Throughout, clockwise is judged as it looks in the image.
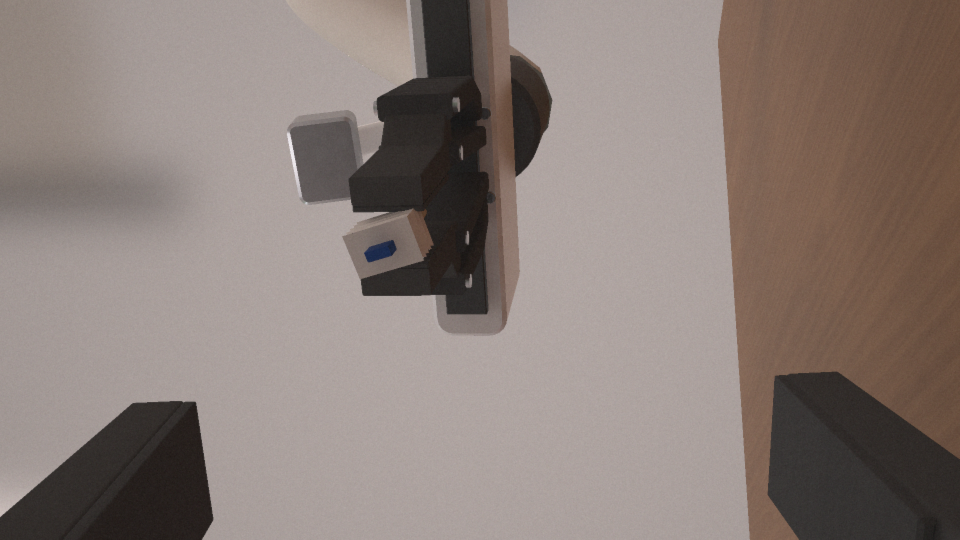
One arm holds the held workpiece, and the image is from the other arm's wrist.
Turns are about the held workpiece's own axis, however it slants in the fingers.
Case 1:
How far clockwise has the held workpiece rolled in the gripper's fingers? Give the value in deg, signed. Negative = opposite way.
-15.9
